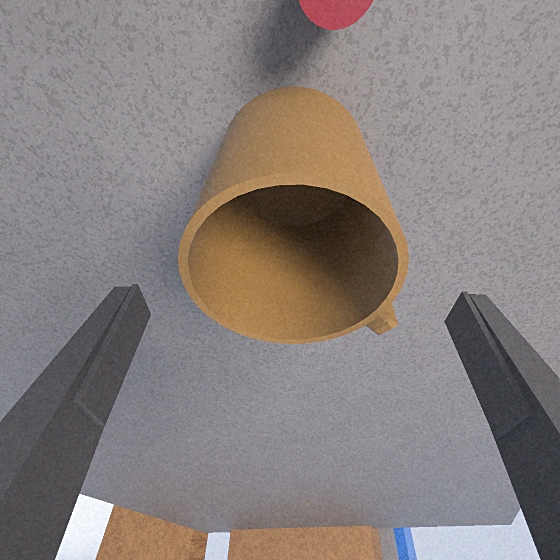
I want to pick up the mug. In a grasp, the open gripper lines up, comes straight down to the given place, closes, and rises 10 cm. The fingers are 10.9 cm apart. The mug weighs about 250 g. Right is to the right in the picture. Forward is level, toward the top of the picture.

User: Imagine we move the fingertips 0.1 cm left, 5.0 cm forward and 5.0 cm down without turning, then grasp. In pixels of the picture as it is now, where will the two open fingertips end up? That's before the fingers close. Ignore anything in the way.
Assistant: (148, 104) and (453, 107)

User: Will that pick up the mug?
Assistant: No.

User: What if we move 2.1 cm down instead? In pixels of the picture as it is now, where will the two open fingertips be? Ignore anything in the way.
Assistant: (162, 260) and (432, 266)

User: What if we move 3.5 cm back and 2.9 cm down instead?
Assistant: (185, 302) and (404, 307)
